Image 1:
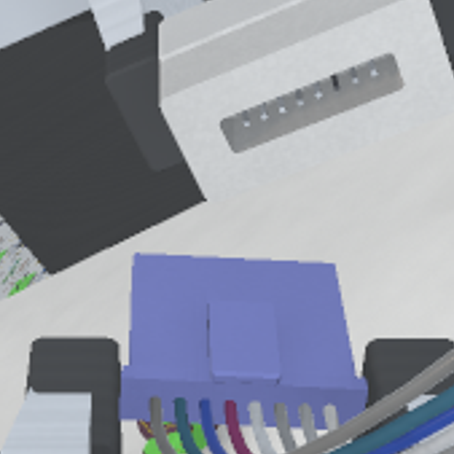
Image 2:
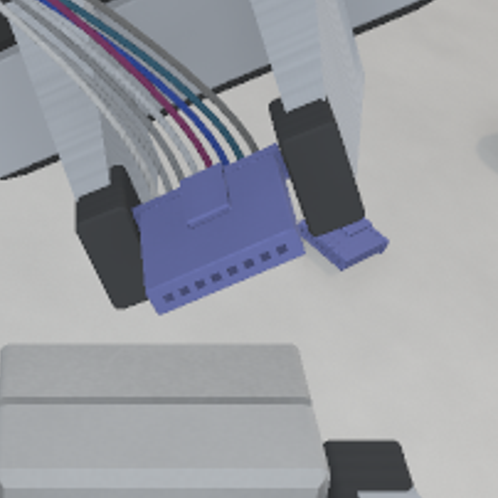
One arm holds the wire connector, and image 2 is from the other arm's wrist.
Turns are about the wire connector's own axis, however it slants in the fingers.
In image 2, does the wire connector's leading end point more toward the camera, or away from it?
toward
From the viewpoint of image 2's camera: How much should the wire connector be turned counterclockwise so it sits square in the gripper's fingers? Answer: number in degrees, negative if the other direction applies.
-3
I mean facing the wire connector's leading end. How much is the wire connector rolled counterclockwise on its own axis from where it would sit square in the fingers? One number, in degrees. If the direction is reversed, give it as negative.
3
